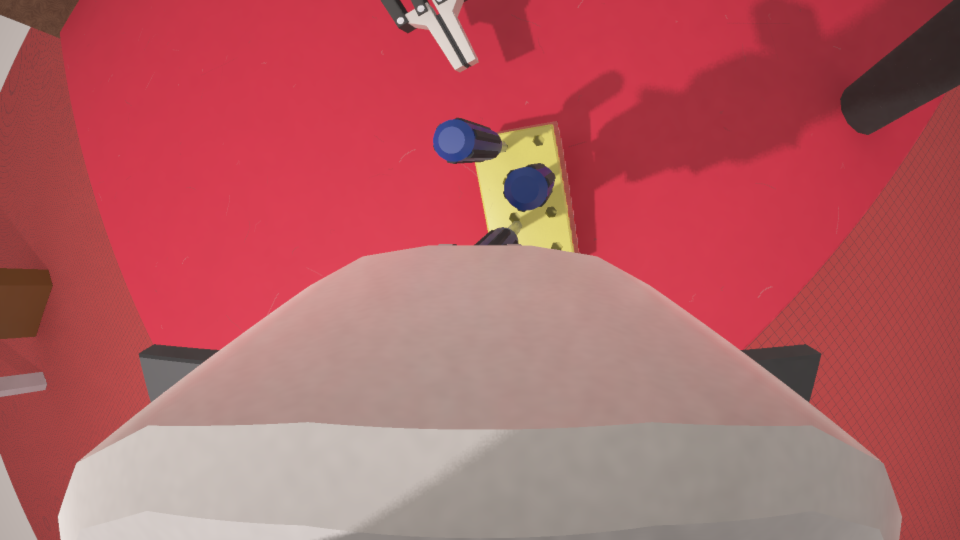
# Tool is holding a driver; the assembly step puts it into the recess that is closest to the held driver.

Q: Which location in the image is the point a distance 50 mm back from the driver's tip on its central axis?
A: [505, 239]

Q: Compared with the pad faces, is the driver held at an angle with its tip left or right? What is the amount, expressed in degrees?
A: Right, 12 degrees

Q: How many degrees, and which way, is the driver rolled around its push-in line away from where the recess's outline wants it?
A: 11° clockwise.

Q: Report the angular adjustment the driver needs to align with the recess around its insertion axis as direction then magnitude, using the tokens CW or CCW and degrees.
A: CCW 11

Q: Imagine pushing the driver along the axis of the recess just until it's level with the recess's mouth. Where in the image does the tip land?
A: [517, 225]

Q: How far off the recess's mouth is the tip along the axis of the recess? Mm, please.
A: Can't tell exactly from nearly end-on: about 0 to 19 mm. A look from the side would settle it.

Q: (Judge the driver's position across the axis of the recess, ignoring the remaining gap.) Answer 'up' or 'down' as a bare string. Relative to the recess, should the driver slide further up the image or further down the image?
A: up

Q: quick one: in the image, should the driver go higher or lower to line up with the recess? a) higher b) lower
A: a

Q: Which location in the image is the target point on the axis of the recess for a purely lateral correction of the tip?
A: [514, 217]

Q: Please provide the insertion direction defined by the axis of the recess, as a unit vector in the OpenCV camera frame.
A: [0.20, -0.24, 0.95]

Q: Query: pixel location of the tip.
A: [517, 225]

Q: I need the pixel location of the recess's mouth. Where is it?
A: [514, 217]

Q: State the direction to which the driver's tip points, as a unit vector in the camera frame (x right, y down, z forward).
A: [0.20, -0.24, 0.95]

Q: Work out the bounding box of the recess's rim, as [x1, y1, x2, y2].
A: [509, 212, 520, 223]

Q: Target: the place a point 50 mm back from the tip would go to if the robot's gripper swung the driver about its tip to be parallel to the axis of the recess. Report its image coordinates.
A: [505, 239]
